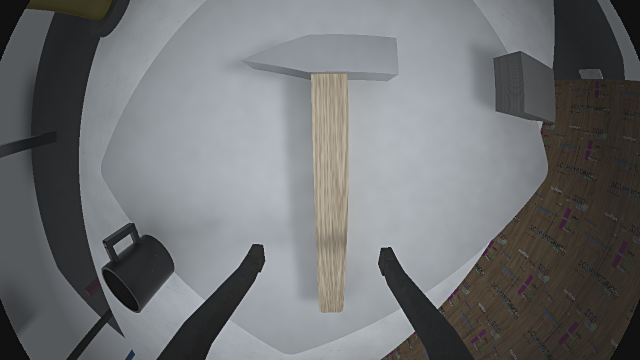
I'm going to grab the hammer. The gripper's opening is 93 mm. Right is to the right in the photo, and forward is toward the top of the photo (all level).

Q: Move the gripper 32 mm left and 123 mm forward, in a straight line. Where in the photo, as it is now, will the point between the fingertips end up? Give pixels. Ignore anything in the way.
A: [272, 91]

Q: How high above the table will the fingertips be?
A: 48 mm

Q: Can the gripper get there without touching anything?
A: Yes
